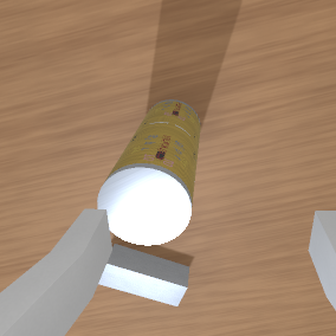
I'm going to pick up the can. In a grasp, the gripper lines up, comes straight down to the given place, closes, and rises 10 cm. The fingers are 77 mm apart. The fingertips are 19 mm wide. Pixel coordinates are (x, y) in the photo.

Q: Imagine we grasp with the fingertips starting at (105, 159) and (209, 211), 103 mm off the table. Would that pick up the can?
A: Yes.
